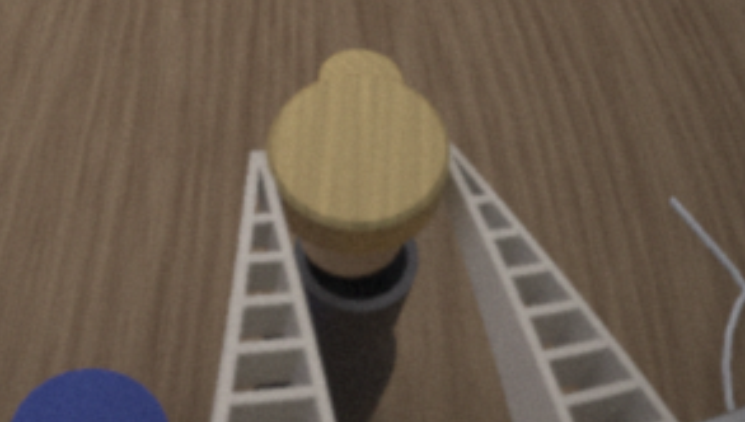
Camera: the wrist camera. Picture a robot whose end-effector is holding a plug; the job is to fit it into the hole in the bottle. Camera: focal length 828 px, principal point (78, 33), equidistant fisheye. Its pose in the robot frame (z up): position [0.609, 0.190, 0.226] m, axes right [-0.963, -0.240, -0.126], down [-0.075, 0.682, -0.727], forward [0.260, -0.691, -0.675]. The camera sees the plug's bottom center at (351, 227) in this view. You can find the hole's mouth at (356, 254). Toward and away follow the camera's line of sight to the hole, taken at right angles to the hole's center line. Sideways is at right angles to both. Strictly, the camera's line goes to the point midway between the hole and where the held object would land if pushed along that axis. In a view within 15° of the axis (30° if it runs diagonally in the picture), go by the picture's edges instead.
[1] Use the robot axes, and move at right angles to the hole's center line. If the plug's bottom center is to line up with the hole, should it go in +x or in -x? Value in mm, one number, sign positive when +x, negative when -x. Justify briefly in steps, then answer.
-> Move right ≈ 2.2 mm, along [-0.99, 0.17, 0.00]
Move away from the camera ≈ 6.2 mm, along [-0.17, -0.99, 0.00]
x: 2.2 × -0.99 + 6.2 × -0.17 = -3.2 mm
Answer: -3.2
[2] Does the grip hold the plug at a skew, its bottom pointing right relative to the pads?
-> Yes
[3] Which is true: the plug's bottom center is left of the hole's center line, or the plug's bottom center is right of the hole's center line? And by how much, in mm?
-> 2.2 mm left
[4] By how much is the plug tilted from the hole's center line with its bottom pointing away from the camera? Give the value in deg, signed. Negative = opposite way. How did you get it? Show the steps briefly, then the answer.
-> If it were straight, the plug would be seen about 34° from end-on
It's seen about 28° from end-on
Its back end leans 34 - 28 = 6° toward the camera, so its bottom points away from the camera
Answer: 6
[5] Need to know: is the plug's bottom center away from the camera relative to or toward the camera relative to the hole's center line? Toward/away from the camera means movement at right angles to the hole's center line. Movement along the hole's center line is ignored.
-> Toward
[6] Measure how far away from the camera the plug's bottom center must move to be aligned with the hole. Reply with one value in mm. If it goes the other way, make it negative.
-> 6.2
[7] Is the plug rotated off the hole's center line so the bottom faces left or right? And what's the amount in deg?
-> 4° right
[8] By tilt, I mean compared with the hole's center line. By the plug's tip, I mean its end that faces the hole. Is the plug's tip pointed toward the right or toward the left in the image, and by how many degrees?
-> Toward the right, 4°
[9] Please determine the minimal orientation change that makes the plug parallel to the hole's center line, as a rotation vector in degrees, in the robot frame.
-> [6, -5, 0]
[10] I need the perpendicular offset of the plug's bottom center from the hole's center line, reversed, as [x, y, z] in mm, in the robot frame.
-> [-3.2, -5.8, 0.0]
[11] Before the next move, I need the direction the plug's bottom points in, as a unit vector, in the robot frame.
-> [-0.08, -0.10, -0.99]
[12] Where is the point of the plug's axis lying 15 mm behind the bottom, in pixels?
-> (355, 185)
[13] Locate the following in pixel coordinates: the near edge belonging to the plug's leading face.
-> (339, 274)
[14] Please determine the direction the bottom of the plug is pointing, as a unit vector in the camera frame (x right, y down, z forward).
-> [0.23, 0.66, 0.71]
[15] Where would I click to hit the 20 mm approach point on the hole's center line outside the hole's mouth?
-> (371, 198)
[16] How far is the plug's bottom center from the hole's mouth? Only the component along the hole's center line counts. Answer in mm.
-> 18.3 mm
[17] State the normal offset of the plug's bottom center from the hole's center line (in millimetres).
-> 6.6
